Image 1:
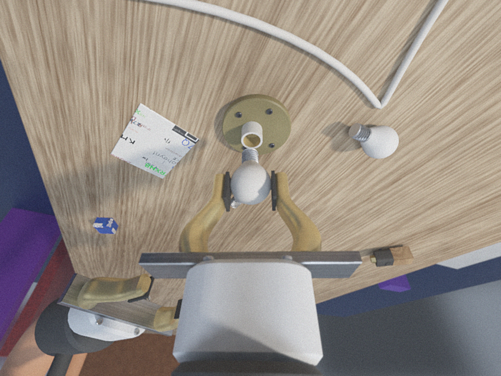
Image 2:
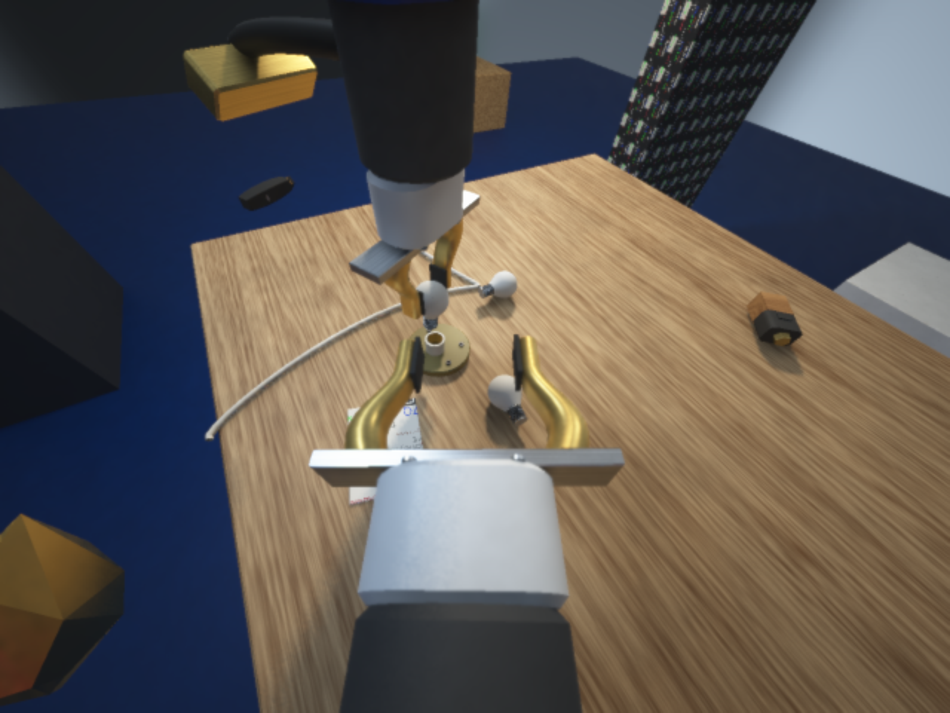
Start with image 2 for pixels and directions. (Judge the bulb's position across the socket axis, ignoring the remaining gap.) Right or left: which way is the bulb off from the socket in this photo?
It's off to the left.

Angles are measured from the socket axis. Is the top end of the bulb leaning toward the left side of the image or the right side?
Right side

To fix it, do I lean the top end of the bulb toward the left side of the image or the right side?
Left side

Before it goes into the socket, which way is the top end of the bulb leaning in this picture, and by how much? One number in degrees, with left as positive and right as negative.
-3°
